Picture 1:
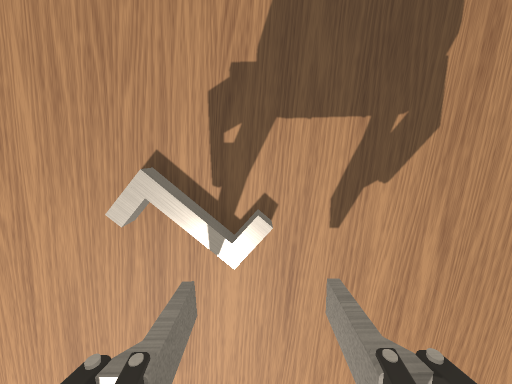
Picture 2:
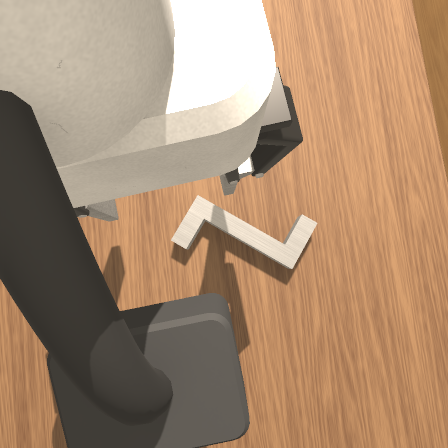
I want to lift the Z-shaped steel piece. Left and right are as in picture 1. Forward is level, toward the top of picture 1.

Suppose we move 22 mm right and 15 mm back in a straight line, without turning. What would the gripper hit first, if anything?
Nothing
